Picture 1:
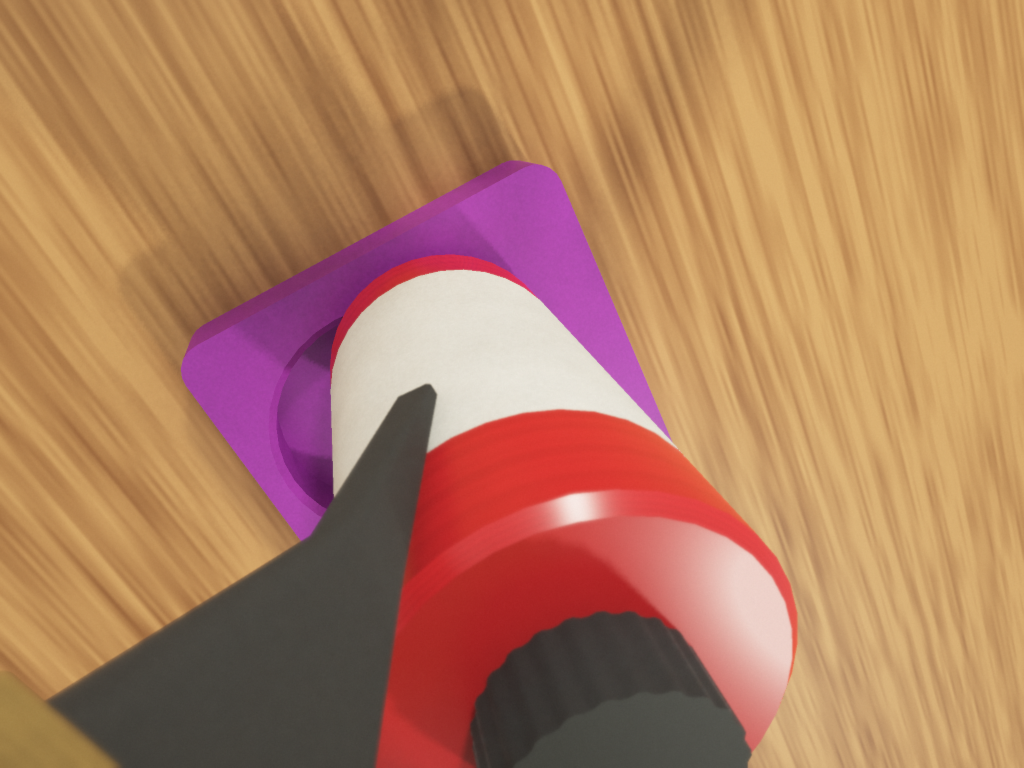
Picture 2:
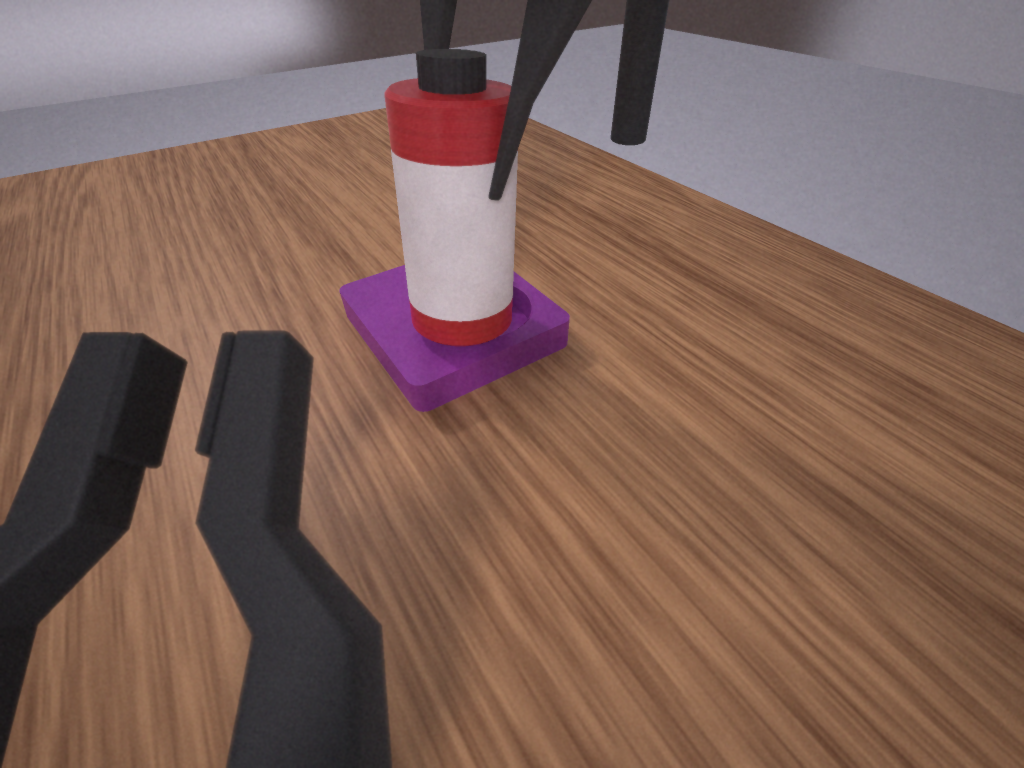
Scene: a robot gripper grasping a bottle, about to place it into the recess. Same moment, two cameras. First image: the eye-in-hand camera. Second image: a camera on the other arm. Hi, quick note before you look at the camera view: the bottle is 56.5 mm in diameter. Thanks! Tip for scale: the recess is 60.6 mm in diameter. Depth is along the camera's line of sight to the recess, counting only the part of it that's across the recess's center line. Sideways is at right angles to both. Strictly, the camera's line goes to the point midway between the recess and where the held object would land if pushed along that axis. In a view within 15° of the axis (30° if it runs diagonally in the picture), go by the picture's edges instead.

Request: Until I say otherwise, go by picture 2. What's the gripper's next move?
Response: Tilt the bottle's back end 3° to the left and 3° toward the viewer, pivoting on its leading end. Shift the bottle 11.6 mm to the right and 17.0 mm away from the viewer. Then guide it straight in.
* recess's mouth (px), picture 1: [398, 424]
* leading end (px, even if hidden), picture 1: [445, 363]
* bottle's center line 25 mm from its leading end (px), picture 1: [461, 402]
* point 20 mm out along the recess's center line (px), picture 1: [410, 455]
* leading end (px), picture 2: [462, 319]
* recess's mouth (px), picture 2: [481, 305]
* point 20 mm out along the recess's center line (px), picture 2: [479, 276]
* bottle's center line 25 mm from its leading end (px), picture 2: [460, 279]
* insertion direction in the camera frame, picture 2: [0.01, 0.72, 0.69]
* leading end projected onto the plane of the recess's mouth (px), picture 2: [462, 323]
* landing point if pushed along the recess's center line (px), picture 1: [442, 359]

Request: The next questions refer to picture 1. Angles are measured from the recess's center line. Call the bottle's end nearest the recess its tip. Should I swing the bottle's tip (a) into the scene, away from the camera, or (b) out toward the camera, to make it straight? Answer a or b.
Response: a
